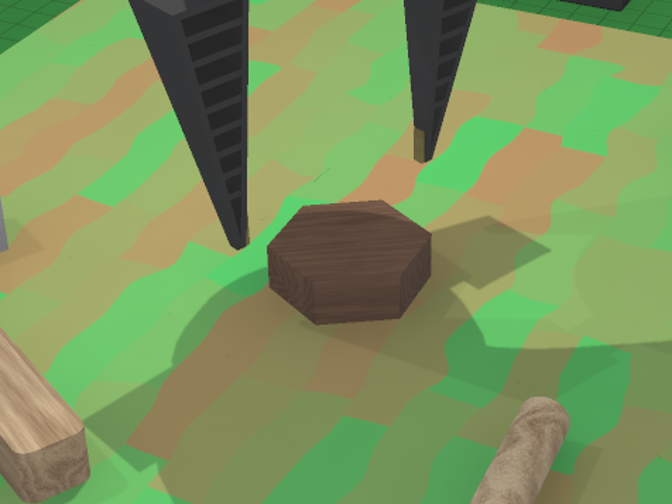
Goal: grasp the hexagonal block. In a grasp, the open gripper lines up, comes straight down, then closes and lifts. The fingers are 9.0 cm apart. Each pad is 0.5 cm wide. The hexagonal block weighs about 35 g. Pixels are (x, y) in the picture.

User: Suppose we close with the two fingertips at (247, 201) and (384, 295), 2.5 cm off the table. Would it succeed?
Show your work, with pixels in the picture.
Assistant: Way in: clear.
Between the pads: nothing. They close 0.4 cm short of it.
Answer: No
